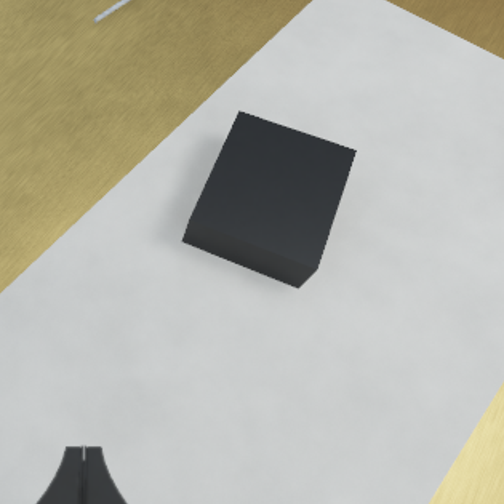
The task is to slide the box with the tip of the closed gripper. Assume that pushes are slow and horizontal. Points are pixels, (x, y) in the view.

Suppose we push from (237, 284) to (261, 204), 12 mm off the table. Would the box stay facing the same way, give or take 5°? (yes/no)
yes
